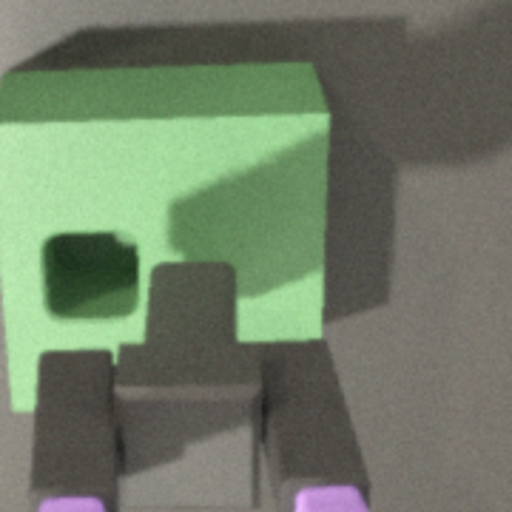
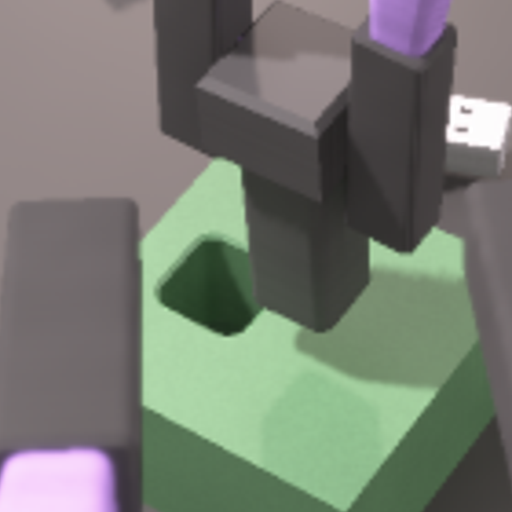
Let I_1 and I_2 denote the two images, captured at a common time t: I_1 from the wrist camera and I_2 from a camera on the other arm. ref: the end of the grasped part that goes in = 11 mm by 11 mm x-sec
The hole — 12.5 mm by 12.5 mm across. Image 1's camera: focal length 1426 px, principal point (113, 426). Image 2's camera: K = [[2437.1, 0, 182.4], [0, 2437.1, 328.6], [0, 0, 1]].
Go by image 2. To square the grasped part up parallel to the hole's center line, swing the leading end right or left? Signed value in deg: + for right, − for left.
-1.9
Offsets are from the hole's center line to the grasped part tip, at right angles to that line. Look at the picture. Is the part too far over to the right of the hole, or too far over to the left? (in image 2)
right
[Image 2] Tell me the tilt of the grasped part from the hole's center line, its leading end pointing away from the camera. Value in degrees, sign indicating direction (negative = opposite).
-1.4
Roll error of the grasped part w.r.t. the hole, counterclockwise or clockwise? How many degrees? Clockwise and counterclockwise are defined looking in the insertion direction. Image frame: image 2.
0.0°
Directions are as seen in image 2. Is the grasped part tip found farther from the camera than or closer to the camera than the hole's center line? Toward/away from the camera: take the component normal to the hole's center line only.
Closer
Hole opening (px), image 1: (92, 278)
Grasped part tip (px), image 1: (193, 300)
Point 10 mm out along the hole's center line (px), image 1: (89, 311)
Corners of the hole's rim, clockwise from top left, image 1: (42, 235), (137, 233), (140, 318), (48, 321)
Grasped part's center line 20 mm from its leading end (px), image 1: (190, 376)
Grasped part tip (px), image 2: (311, 287)
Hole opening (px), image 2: (221, 283)
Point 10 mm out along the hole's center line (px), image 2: (217, 230)
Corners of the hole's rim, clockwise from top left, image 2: (207, 229), (292, 271), (234, 339), (149, 296)
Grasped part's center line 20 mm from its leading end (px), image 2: (303, 170)
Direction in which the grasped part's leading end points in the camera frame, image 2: [0.09, 0.64, 0.77]
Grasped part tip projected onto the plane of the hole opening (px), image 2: (312, 329)
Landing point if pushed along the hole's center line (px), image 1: (191, 274)
